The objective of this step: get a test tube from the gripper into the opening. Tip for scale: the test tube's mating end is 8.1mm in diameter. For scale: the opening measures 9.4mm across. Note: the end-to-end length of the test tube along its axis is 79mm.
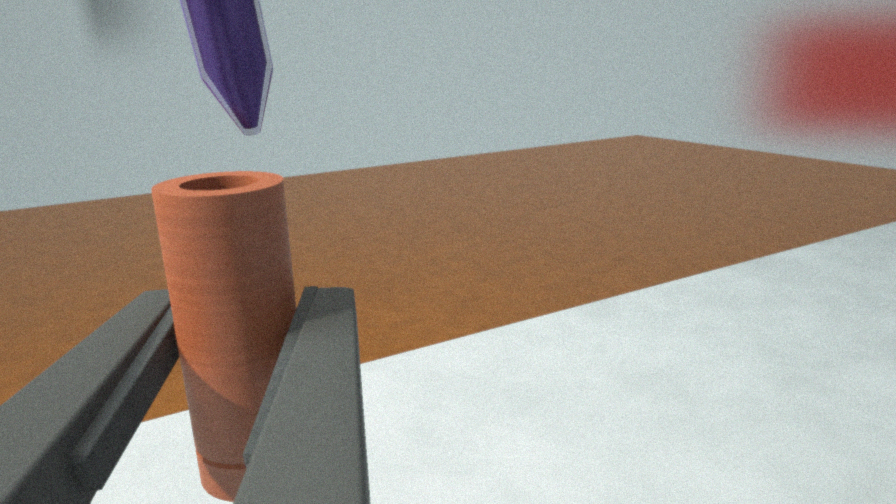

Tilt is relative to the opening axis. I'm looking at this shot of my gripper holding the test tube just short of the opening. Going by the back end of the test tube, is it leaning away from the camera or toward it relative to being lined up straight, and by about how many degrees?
Toward the camera, 13°

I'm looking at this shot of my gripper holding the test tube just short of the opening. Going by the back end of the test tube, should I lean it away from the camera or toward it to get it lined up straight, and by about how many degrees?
Away from the camera, 13°

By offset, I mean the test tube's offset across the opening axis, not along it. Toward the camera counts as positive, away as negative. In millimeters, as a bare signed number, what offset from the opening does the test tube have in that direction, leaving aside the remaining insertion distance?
2

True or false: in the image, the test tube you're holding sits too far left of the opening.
False

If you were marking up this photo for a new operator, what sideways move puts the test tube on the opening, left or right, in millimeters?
Left, 5 mm

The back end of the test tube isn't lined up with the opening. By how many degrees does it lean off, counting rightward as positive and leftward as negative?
-7°

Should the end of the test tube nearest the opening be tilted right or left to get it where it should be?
left

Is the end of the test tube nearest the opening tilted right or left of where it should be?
right
